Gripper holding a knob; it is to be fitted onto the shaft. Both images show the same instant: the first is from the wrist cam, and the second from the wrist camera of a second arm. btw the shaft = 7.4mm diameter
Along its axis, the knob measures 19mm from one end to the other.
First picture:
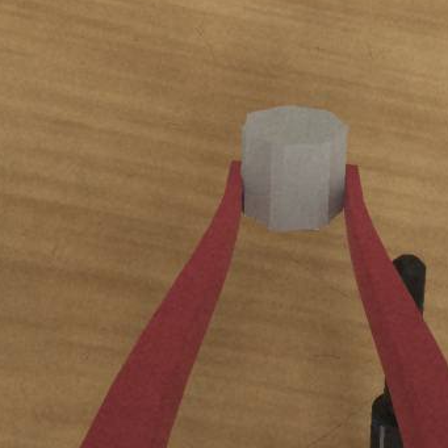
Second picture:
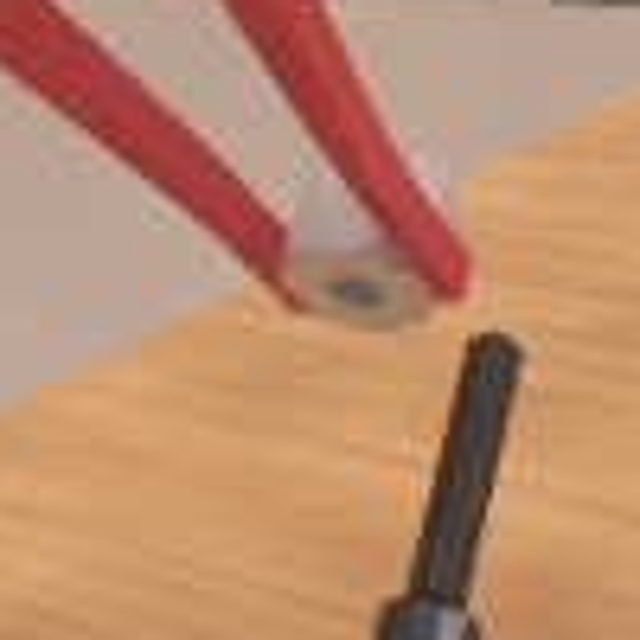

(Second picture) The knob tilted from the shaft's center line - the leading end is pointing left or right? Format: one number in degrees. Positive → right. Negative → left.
0
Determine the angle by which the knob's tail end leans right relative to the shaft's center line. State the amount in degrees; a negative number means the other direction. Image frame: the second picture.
0
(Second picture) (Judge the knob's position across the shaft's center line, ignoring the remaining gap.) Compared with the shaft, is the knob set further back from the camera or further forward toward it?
Further back
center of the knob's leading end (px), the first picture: (291,205)
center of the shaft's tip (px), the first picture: (409,259)
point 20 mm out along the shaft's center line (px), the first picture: (415,172)
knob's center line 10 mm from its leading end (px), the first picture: (293,162)
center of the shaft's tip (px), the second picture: (497,339)
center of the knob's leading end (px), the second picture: (355,292)
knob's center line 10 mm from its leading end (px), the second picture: (372,230)
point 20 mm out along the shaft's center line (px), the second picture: (529,206)
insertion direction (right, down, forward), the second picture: [-0.22, 0.87, -0.44]
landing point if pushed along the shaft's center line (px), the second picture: (336,357)
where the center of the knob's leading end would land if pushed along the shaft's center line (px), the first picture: (290,248)
